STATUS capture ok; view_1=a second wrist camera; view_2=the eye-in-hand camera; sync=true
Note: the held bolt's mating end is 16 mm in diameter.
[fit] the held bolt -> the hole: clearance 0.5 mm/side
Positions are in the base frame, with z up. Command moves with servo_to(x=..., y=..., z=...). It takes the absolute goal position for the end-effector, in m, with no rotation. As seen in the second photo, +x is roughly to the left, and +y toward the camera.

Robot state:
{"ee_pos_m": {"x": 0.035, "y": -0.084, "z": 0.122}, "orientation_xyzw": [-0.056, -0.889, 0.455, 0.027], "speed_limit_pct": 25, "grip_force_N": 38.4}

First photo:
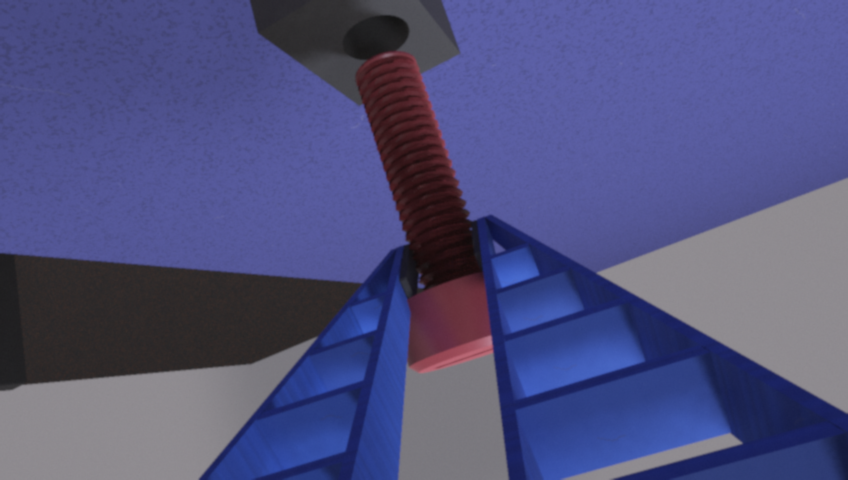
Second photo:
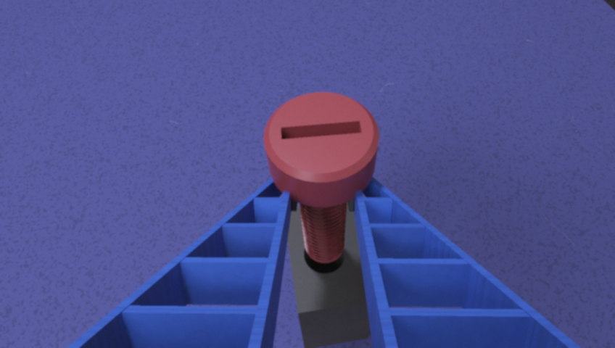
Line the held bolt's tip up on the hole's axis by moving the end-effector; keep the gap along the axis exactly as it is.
servo_to(x=0.035, y=-0.084, z=0.122)
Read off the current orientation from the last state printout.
[-0.056, -0.889, 0.455, 0.027]
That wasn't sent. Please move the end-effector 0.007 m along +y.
servo_to(x=0.035, y=-0.077, z=0.122)
